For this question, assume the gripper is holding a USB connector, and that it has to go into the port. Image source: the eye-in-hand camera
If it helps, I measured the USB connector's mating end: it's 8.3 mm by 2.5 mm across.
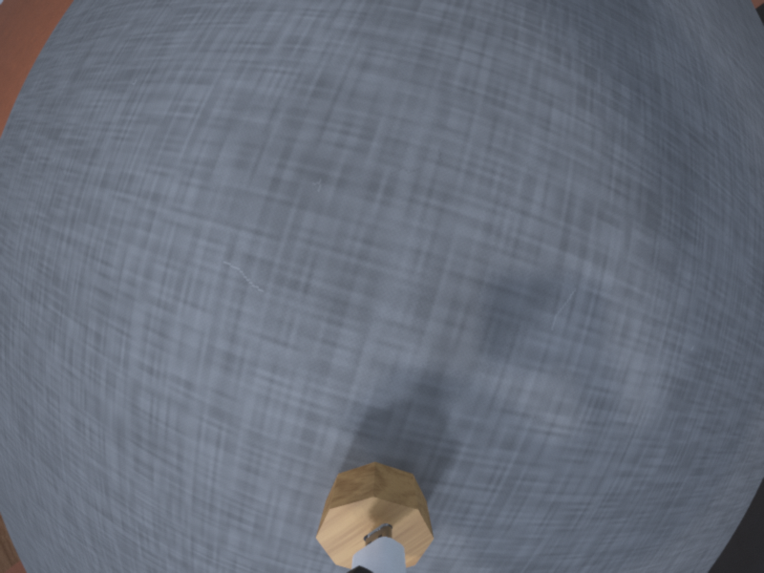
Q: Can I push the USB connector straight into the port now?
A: Yes. It's lined up and straight, so push it straight in.
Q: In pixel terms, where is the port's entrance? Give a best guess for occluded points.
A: (377, 533)
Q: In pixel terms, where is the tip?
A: (378, 534)
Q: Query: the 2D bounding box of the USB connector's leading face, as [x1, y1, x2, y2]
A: [365, 525, 391, 542]
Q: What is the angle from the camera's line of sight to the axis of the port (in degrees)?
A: 43 deg
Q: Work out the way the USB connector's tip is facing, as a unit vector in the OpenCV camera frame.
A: [0.00, 0.00, 1.00]
